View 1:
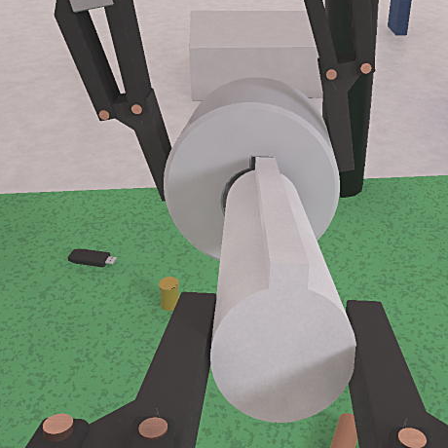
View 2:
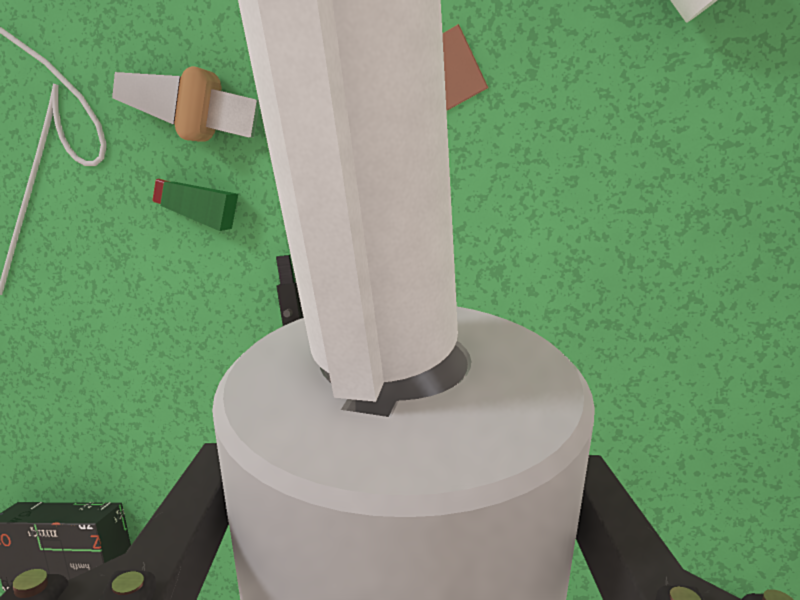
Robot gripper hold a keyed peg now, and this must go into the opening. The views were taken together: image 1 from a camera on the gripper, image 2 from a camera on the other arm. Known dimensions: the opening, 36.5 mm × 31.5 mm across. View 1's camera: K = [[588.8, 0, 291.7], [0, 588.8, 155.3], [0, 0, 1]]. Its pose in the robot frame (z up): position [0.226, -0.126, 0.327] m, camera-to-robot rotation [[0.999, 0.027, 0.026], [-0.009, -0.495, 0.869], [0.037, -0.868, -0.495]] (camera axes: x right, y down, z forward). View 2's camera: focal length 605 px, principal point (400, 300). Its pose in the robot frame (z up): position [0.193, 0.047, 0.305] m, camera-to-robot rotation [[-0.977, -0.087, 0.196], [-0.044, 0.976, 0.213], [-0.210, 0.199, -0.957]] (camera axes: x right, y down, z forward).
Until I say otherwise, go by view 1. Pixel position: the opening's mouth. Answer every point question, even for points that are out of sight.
(258, 202)
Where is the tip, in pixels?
(262, 204)
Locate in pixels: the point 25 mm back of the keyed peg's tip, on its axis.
(265, 221)
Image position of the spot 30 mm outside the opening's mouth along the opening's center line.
(255, 232)
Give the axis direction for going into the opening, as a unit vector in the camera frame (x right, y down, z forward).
[-0.02, -0.30, 0.95]
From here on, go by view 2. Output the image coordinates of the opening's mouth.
(395, 358)
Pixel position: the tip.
(383, 335)
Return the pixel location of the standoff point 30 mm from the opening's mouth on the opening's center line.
(394, 225)
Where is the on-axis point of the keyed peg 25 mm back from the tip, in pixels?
(370, 227)
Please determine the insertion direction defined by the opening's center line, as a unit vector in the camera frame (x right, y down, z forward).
[0.00, 0.91, 0.41]
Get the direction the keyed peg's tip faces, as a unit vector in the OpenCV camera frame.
[0.09, 0.85, 0.51]
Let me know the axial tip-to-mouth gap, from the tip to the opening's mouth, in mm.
6.1 mm
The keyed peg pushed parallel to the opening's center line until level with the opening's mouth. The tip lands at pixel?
(384, 361)
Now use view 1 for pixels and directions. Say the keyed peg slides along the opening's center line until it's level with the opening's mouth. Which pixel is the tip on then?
(263, 199)
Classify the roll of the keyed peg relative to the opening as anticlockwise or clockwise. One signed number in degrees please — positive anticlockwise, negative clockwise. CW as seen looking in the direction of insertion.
0
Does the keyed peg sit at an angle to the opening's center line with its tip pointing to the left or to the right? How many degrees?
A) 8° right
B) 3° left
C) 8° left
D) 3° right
B
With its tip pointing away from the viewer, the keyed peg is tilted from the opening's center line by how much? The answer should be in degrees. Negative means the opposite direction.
8
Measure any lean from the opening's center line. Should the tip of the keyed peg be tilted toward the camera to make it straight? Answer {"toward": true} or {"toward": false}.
{"toward": true}
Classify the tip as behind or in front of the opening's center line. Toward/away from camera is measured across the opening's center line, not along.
in front
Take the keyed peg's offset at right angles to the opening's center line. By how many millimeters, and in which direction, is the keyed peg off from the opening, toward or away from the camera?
1.7 mm toward the camera
